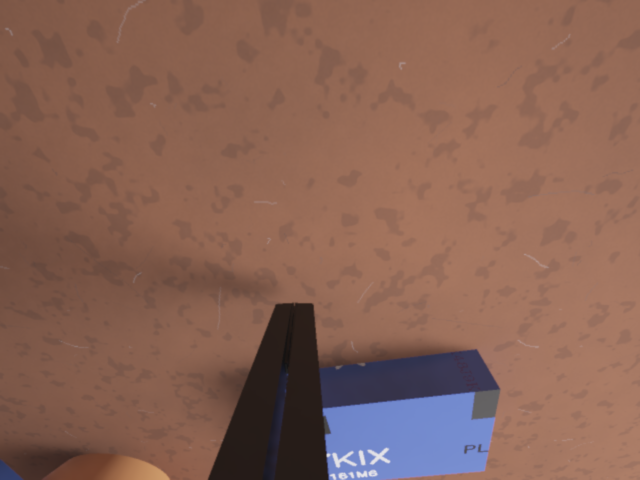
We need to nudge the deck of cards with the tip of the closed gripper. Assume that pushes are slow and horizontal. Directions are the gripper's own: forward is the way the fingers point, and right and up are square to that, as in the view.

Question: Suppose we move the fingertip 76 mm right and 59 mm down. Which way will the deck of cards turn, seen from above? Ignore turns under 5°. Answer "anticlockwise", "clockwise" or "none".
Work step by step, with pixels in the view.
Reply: The push goes from (295, 307) to (471, 402).
In the view, it goes mostly right.
The center of mass is at (380, 423).
The push's line passes above the center of mass.
Pushing right, above the center of mass, turns it clockwise.
Answer: clockwise
